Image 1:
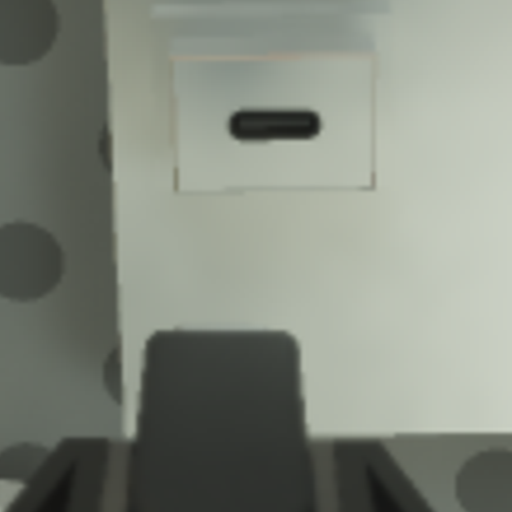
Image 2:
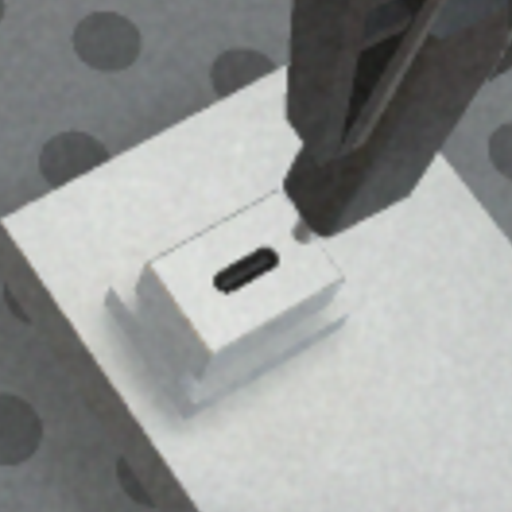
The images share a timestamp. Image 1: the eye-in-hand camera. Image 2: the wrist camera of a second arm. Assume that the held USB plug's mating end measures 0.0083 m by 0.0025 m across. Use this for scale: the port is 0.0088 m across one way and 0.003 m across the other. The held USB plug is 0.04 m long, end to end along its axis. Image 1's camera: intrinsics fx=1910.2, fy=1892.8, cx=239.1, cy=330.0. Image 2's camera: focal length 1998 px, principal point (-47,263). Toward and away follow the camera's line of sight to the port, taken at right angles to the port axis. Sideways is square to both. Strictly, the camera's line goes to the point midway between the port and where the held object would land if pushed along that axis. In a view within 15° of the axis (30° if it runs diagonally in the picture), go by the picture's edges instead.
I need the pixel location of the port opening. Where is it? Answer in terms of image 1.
(274,125)
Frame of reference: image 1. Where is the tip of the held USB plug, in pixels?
(222,337)
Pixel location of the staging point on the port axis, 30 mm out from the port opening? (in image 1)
(278,228)
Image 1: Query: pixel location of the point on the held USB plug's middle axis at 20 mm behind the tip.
(221,444)
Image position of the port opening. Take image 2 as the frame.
(246,269)
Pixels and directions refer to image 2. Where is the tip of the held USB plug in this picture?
(327,220)
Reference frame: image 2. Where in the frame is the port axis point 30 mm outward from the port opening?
(309,149)
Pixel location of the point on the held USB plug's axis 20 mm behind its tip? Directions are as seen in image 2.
(385,122)
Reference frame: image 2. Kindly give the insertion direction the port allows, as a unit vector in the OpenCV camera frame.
[-0.08, 0.40, 0.91]
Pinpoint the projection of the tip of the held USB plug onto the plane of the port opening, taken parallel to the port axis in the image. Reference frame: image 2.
(254,345)
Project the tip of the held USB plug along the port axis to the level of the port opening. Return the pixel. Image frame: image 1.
(226,207)
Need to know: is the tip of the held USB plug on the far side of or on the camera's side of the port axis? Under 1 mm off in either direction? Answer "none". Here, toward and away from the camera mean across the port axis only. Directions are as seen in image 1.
Far side
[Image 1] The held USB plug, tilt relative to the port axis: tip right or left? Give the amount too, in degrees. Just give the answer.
1° left
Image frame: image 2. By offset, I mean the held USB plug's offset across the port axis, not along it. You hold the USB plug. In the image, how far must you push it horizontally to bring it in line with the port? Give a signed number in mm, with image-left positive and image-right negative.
+4.9 mm
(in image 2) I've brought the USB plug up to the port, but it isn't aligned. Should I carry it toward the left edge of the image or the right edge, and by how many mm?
The left edge, 4.9 mm
